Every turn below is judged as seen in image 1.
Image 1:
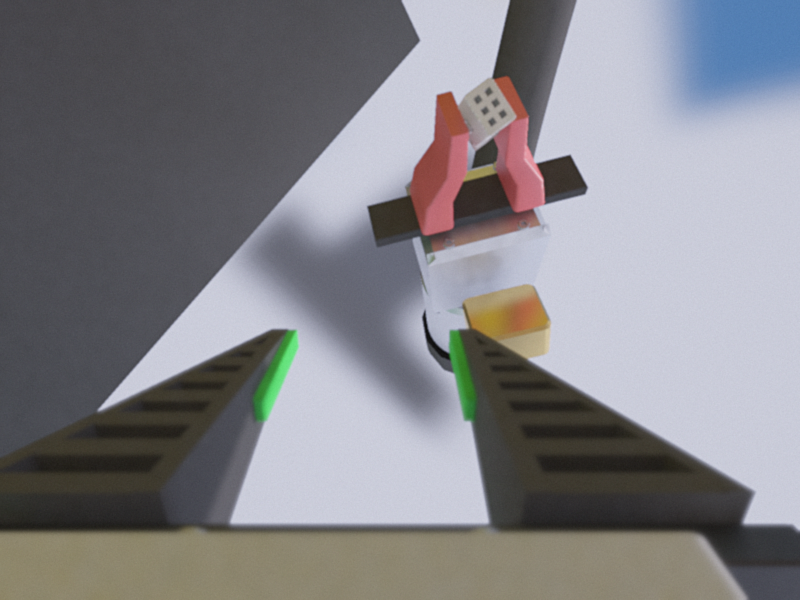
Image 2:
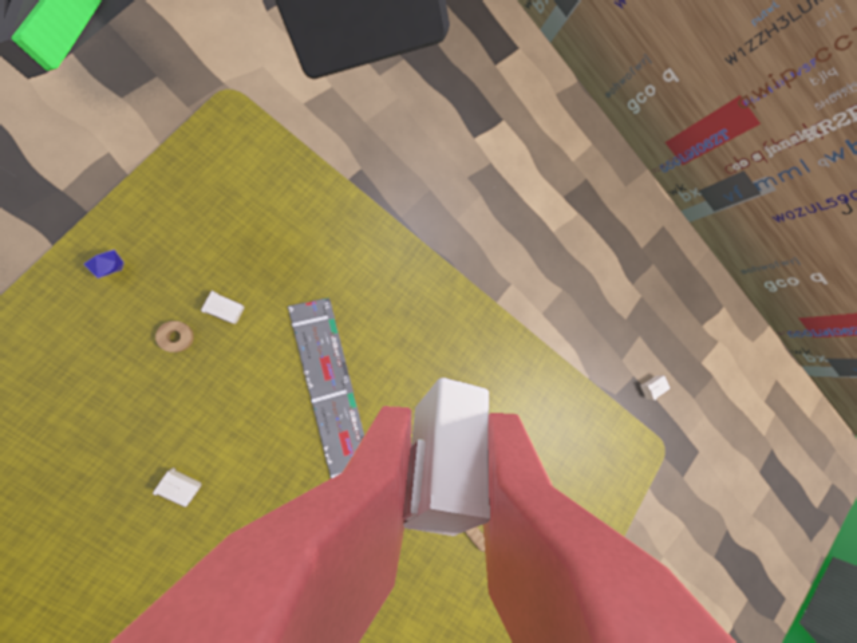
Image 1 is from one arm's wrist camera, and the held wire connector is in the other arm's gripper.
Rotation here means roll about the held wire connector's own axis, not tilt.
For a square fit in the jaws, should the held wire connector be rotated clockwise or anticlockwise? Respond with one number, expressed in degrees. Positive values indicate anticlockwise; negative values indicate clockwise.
-21.8

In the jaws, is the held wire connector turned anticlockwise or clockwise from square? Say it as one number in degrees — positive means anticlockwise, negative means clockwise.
+21.8
